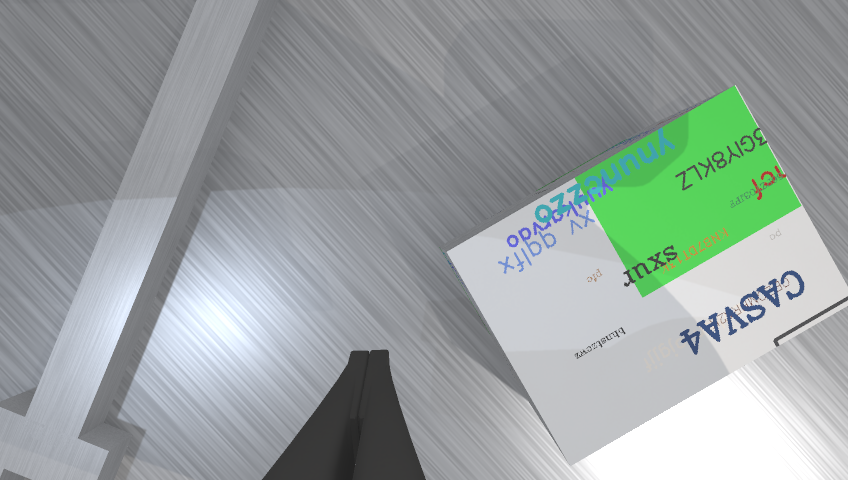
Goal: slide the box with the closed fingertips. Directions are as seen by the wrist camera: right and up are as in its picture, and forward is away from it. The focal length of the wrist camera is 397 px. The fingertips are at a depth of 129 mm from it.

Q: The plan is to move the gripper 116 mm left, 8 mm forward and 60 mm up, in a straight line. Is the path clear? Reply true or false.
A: true
